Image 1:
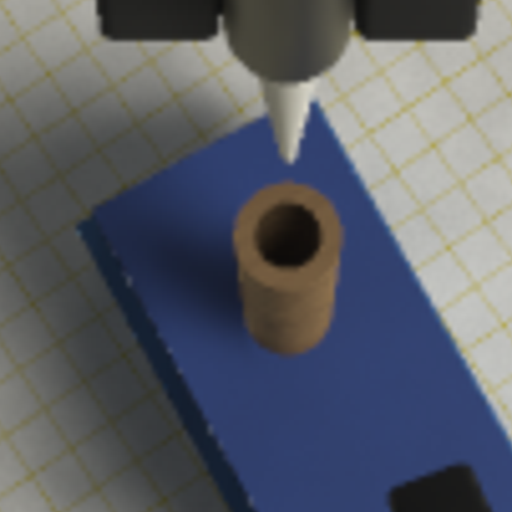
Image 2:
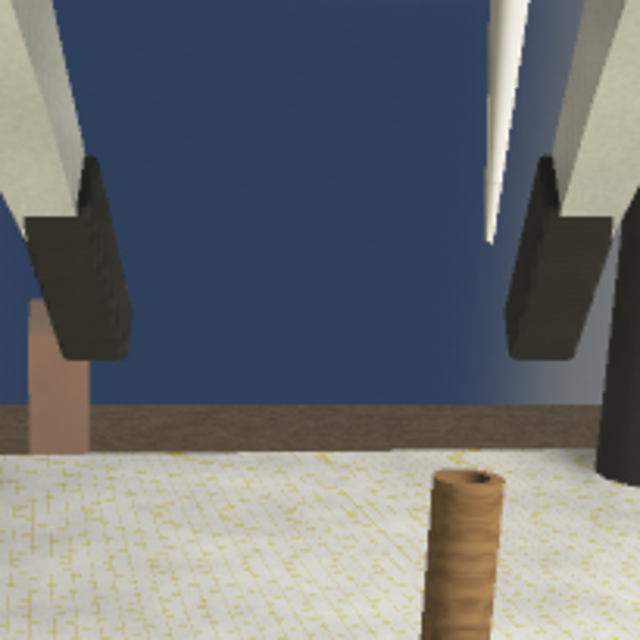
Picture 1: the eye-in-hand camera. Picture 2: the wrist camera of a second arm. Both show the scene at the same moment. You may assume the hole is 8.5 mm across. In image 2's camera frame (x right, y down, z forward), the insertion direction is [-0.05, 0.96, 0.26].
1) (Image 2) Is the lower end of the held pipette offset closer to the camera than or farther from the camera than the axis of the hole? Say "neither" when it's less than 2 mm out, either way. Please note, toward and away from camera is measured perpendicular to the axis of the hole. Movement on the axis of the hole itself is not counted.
neither

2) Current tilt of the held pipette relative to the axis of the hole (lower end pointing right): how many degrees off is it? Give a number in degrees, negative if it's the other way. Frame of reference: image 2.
0

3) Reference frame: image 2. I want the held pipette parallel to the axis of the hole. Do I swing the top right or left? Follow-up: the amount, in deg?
0 degrees

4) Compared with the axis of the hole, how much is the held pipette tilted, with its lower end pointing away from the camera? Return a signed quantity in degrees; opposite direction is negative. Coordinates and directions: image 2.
0
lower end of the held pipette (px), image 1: [288, 155]
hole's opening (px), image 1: [288, 235]
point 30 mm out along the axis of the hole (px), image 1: [288, 182]
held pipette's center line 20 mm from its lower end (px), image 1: [288, 104]
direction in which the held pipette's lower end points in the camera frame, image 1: [0.00, 0.17, 0.99]
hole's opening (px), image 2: [468, 477]
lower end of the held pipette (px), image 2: [488, 242]
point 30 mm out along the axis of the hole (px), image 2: [482, 315]
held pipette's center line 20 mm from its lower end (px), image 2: [498, 122]
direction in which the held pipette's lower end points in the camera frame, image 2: [-0.05, 0.96, 0.26]
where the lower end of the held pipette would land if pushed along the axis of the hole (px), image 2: [468, 477]
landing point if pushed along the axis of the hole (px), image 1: [288, 235]

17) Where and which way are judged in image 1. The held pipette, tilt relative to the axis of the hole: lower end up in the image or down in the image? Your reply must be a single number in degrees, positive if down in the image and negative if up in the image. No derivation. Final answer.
0
